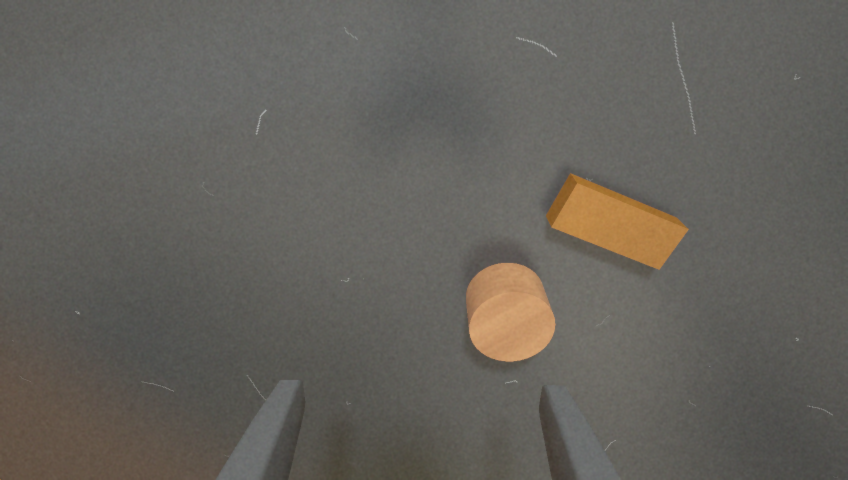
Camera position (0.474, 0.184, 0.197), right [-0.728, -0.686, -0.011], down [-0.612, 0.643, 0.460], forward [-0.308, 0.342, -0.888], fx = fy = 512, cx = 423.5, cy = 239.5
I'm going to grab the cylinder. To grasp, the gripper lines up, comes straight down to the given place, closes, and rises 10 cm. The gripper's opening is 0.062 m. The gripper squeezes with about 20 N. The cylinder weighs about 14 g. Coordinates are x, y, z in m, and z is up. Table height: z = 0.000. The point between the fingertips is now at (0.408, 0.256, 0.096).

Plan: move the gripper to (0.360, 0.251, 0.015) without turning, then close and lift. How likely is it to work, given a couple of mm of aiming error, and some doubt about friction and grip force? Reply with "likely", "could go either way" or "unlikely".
likely

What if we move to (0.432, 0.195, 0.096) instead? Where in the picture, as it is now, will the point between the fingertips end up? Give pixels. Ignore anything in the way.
(536, 176)

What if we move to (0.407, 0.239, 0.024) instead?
(458, 231)
